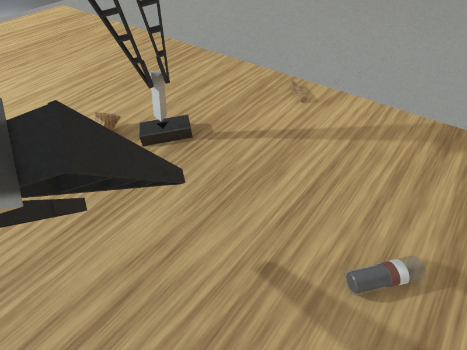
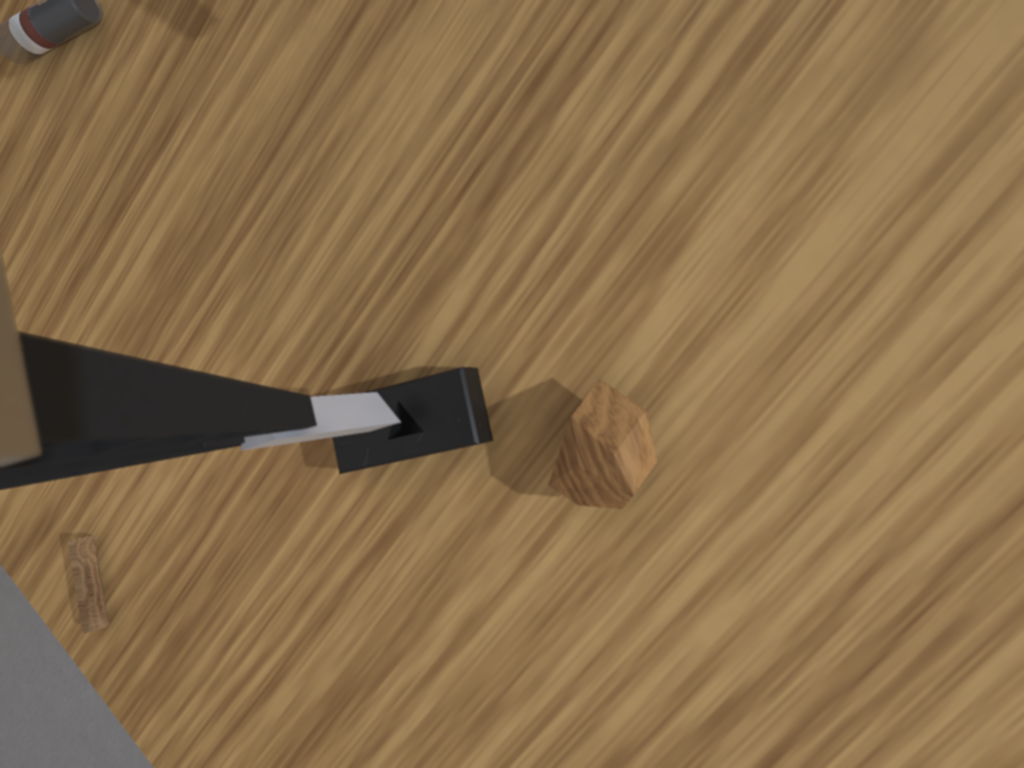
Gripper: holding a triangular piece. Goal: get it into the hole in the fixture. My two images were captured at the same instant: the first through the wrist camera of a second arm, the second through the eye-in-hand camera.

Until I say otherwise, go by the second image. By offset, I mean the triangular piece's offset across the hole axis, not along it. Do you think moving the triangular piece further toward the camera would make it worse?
No
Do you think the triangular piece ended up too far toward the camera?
No
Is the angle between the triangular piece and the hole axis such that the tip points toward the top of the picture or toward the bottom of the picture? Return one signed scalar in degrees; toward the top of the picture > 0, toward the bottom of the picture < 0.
1
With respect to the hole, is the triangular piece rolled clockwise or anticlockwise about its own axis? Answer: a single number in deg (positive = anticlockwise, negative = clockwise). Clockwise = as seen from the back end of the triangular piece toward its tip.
2
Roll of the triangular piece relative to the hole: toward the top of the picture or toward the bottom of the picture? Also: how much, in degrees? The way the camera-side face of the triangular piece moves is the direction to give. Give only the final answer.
2 deg up
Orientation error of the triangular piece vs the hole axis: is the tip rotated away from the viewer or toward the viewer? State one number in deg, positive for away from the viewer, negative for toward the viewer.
-9
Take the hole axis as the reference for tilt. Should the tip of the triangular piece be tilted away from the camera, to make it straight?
Yes
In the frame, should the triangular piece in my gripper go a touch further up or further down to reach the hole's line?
down
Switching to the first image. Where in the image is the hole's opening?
(162, 124)
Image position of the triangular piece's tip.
(160, 117)
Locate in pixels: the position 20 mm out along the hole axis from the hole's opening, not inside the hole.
(158, 108)
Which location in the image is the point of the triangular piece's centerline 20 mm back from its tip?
(159, 100)
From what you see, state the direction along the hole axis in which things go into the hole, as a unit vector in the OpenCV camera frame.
[0.05, 0.69, 0.72]
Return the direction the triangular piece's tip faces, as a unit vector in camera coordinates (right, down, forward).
[-0.11, 0.71, 0.70]
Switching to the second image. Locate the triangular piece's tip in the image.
(382, 415)
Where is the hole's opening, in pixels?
(403, 424)
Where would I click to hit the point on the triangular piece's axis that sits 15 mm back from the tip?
(348, 419)
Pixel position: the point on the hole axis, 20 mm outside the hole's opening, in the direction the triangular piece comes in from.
(370, 428)
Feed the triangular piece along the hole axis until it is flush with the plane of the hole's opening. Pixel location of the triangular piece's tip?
(399, 413)
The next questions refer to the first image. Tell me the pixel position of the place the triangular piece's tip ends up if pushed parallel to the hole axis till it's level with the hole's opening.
(163, 126)
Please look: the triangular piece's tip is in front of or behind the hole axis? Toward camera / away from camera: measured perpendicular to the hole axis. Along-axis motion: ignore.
In front
